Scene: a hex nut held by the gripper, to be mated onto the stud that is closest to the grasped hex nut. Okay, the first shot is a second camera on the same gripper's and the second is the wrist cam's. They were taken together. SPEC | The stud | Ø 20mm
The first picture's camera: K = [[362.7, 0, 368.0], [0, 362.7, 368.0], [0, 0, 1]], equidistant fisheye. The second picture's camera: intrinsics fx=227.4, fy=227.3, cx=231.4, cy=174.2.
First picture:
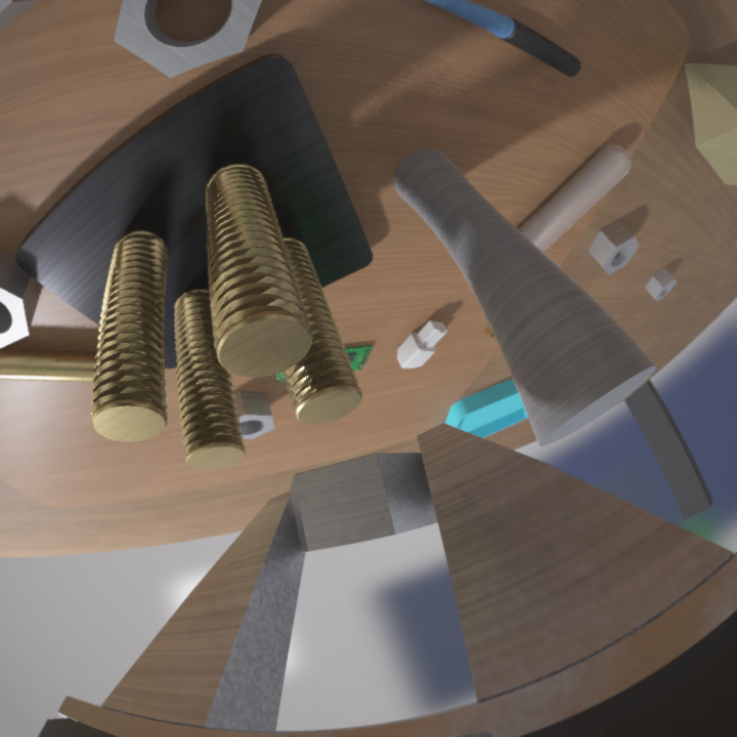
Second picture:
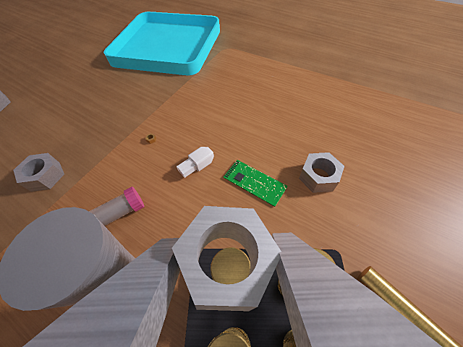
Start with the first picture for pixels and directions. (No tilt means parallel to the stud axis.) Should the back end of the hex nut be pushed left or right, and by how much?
Right, 7°
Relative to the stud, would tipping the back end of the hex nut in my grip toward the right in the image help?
Yes
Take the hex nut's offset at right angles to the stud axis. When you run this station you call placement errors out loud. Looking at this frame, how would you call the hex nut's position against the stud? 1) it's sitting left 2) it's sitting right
2
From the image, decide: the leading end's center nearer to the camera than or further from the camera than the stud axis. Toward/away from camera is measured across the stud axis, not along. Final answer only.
Nearer
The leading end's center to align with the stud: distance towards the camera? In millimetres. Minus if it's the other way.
-2.3
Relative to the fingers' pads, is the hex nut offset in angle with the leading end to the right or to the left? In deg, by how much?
8° right
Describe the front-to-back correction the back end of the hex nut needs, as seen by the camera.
Leaning toward the camera
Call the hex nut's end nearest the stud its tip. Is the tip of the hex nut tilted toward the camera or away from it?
toward
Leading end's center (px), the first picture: [355, 472]
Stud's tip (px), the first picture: [330, 408]
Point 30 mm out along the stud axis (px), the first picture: [366, 512]
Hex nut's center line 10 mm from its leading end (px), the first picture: [364, 511]
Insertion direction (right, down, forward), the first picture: [-0.33, -0.81, 0.48]
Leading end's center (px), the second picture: [224, 263]
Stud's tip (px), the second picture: [230, 267]
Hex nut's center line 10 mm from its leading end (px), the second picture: [226, 256]
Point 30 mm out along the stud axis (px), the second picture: [226, 251]
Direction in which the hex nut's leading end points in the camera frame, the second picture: [-0.09, 0.57, 0.82]
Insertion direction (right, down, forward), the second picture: [0.05, 0.53, 0.84]
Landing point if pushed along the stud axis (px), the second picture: [227, 272]
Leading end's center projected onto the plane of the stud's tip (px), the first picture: [332, 403]
